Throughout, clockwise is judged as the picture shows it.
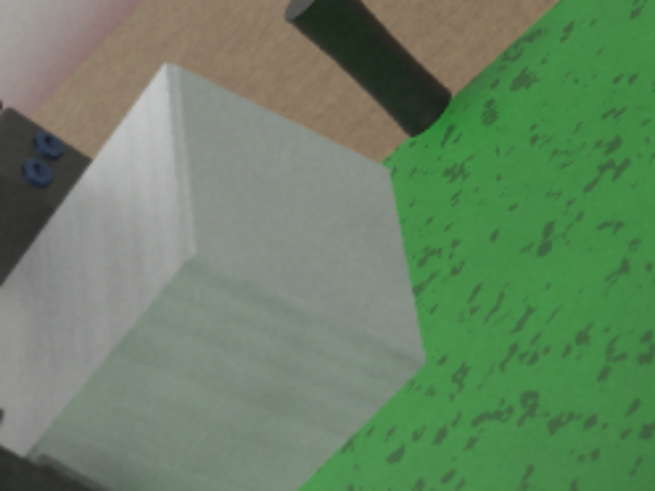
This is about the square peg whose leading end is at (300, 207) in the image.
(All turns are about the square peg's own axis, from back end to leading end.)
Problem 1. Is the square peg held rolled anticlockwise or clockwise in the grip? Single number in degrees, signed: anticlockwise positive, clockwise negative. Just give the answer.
15.5
